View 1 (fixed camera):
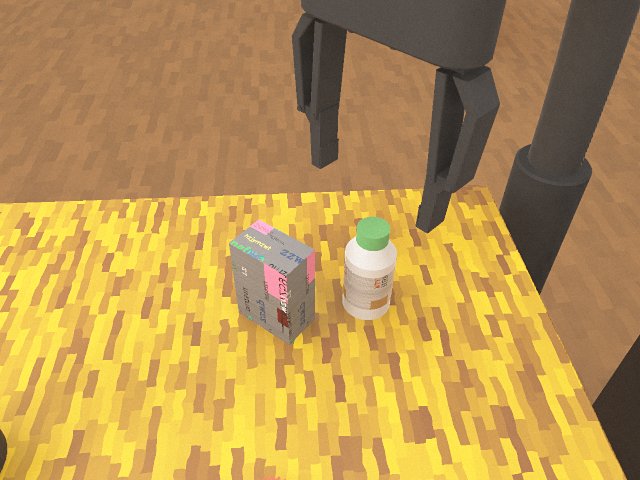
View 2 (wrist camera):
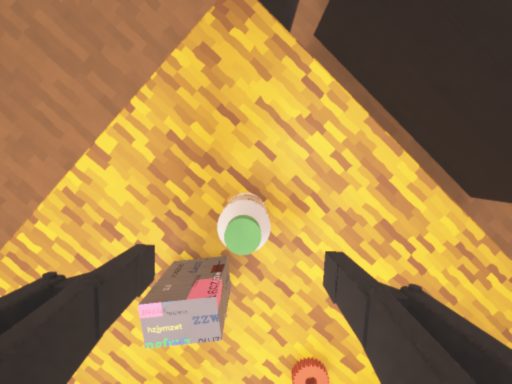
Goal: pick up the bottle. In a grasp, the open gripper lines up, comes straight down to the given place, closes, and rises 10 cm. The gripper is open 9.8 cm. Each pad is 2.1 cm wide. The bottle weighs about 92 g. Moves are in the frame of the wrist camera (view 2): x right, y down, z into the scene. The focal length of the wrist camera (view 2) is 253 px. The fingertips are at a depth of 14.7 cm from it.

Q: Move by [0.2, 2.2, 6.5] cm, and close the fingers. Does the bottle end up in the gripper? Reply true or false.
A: false
